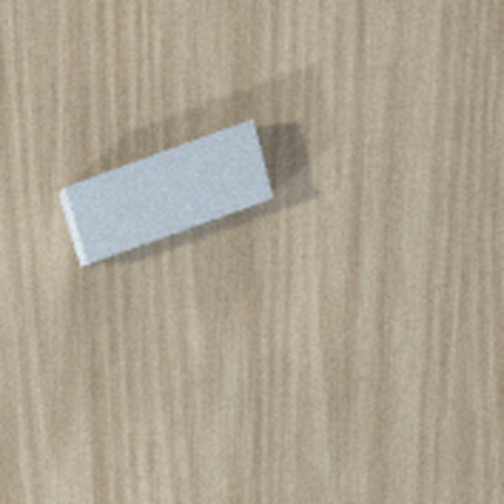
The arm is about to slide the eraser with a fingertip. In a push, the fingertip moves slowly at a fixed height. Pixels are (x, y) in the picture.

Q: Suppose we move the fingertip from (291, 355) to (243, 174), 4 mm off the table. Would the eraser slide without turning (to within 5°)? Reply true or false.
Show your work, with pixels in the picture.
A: In the picture, it goes mostly up.
The center of mass is at (163, 195).
The push's line passes right of the center of mass.
Pushing up, right of the center of mass, turns it counterclockwise.
Answer: false
